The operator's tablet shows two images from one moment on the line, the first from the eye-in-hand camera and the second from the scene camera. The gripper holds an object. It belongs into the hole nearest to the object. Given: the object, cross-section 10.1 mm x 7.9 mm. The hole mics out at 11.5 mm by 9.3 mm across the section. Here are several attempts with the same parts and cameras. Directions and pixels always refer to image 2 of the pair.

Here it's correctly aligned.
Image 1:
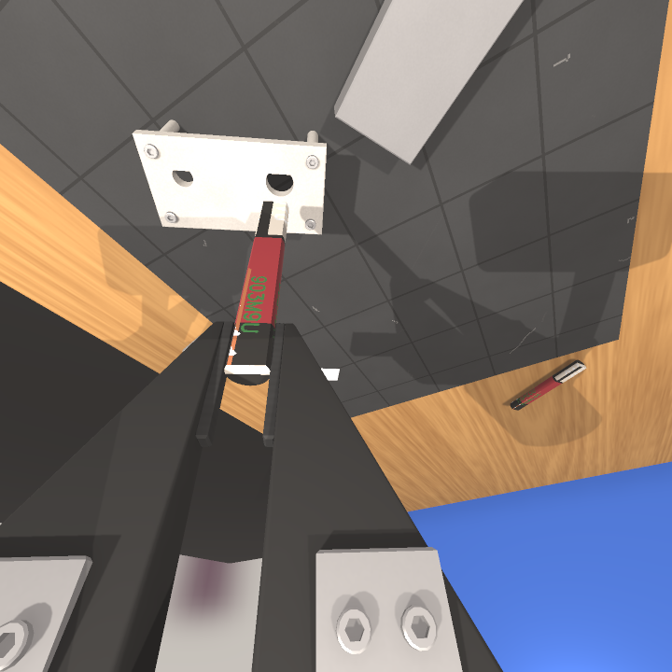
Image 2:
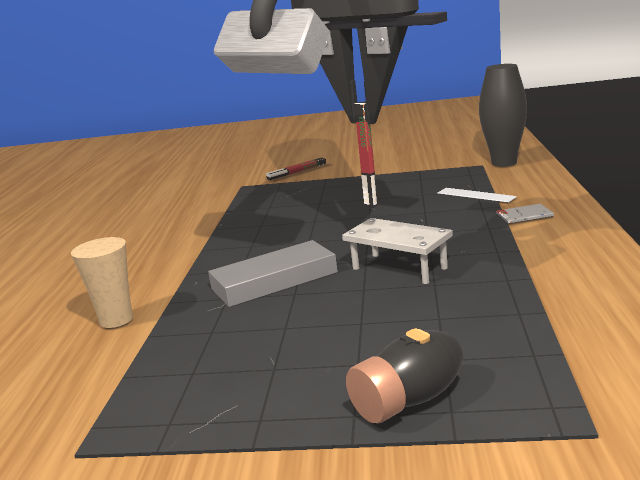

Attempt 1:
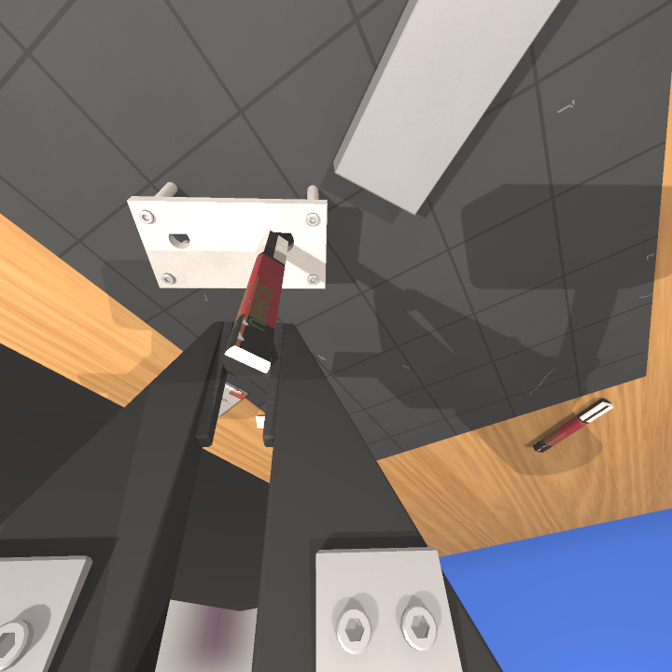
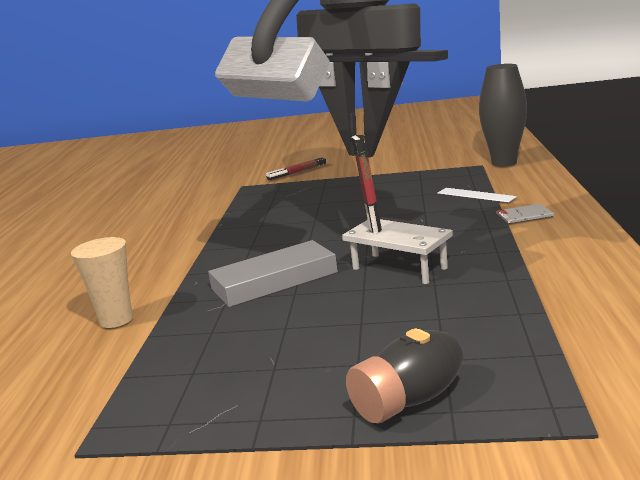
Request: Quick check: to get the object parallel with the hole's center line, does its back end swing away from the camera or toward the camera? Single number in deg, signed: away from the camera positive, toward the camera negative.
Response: 5.8
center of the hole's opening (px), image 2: [373, 231]
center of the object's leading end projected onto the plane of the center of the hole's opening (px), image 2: [375, 231]

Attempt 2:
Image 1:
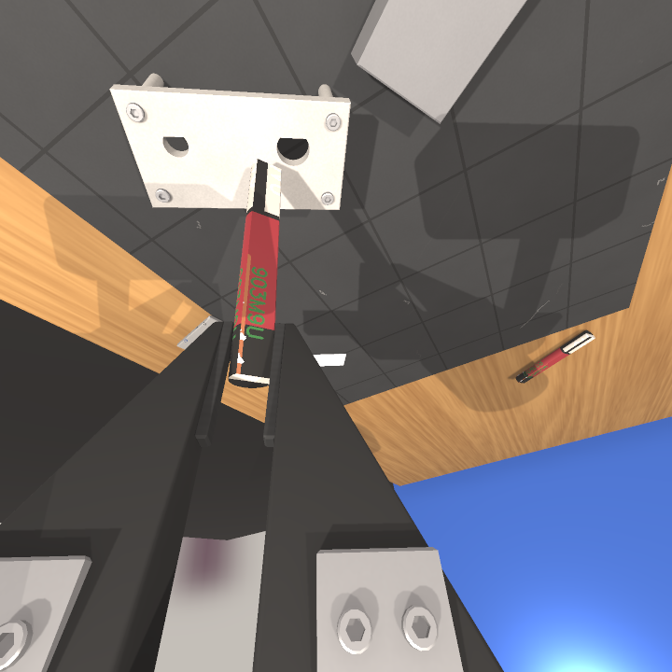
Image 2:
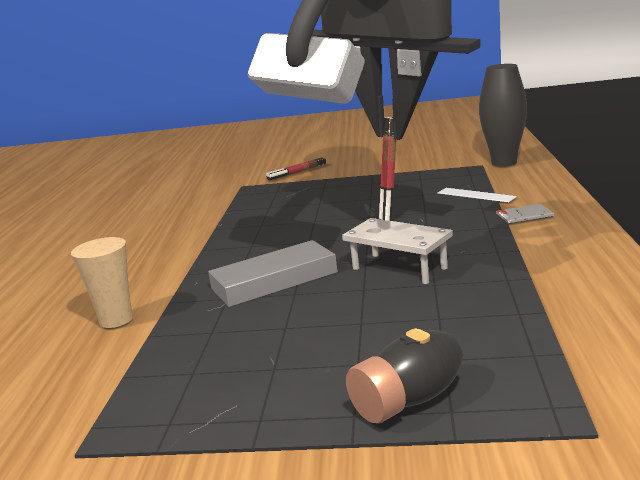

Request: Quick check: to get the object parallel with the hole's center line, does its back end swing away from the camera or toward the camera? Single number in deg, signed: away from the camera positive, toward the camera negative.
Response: -6.6
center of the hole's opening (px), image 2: [373, 231]
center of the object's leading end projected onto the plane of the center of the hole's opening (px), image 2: [386, 231]

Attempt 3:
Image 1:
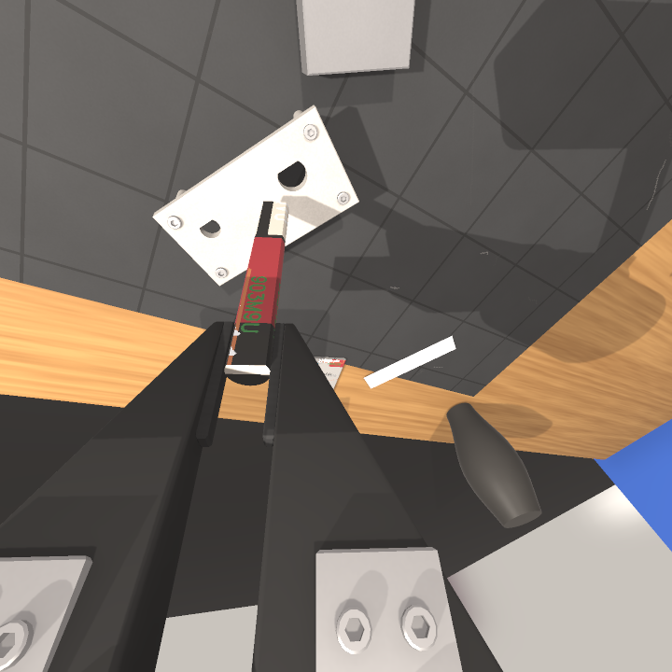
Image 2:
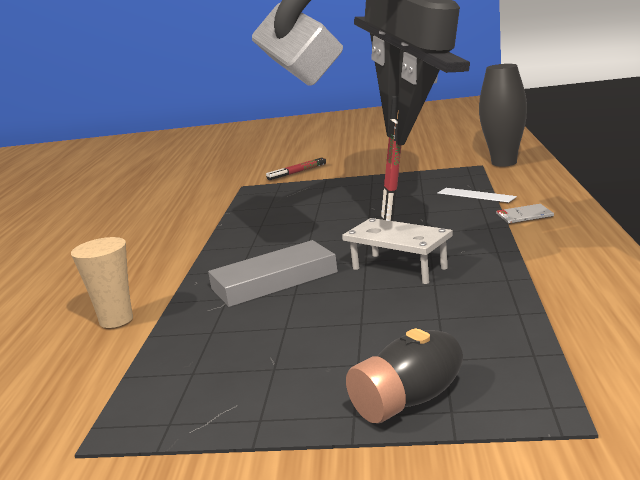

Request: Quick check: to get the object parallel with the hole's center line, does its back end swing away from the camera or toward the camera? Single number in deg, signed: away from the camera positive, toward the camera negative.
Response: 6.2
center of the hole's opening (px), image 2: [373, 231]
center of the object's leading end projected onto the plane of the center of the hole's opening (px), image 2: [388, 231]
